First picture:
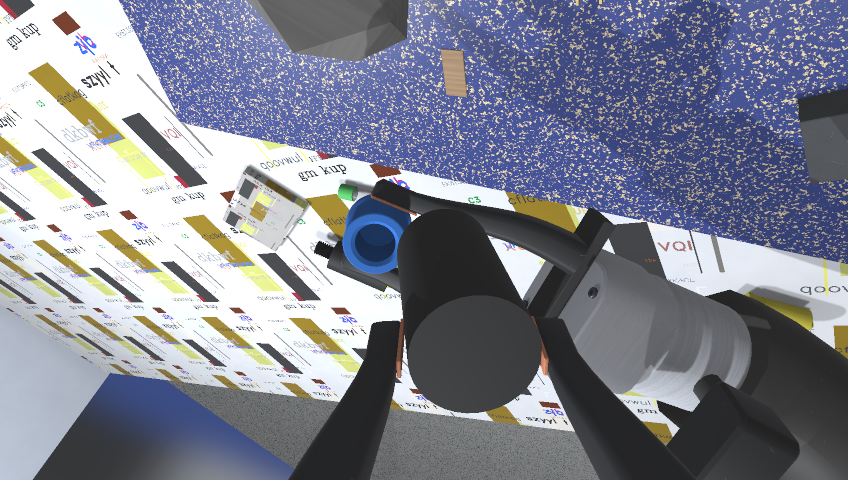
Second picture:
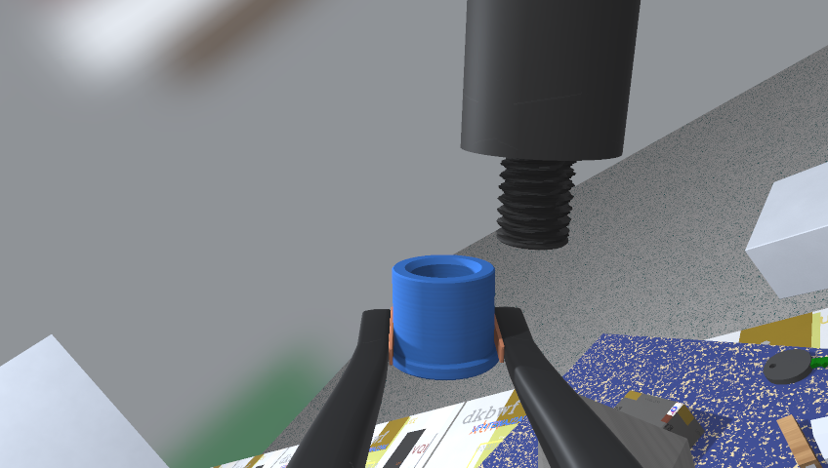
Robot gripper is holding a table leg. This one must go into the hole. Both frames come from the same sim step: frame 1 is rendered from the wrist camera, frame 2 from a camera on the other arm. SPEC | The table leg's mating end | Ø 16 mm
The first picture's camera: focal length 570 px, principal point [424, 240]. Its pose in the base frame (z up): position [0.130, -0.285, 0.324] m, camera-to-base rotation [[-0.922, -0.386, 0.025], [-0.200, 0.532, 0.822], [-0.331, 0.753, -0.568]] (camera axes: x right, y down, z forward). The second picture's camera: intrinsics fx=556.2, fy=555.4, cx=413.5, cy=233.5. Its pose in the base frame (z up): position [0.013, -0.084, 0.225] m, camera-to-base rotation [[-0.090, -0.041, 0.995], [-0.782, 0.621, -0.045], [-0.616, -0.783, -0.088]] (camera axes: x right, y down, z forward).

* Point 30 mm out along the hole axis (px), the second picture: [442, 148]
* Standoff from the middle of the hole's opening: 0.0109 m
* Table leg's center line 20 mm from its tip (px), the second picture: [539, 148]
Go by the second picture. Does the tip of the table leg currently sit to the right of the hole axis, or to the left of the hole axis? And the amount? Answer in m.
0.0206 m right
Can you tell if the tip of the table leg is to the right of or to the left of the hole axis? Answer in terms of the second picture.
Right
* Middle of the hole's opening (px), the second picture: [443, 266]
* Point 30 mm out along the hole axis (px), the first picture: [368, 274]
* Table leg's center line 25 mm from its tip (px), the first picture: [445, 259]
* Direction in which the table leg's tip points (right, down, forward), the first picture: [-0.08, -0.35, 0.94]
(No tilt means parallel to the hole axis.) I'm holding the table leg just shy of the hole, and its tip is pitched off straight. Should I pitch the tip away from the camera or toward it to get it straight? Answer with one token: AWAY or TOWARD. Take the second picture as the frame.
TOWARD
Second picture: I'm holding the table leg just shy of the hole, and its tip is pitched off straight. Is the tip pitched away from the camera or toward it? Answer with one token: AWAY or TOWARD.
AWAY
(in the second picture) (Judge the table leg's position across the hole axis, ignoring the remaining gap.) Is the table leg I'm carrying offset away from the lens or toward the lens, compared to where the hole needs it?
It's offset toward the lens.
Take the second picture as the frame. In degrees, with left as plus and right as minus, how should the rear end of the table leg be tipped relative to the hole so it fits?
+3°
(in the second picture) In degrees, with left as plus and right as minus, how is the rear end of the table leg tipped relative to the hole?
-3°
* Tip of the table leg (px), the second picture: [531, 240]
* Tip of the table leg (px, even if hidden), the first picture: [437, 234]
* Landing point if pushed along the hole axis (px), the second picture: [530, 287]
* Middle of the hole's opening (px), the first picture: [374, 244]
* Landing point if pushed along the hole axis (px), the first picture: [437, 225]
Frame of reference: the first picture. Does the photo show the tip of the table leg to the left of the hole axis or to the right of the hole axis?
Right
